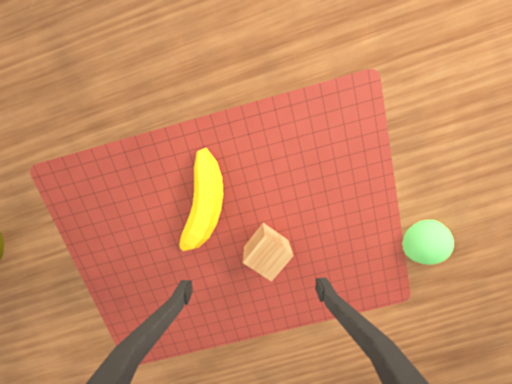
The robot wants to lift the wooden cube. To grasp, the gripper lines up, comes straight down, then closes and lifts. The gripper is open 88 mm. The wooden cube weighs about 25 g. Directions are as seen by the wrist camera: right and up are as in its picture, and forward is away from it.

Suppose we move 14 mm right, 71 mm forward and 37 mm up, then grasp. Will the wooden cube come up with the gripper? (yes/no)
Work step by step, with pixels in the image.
Open fingertips: [223, 222] and [312, 221]
Their height above the table: 18 mm
Way in: clear.
Between the pads: nothing. They close 3 mm to the side of it.
Answer: no
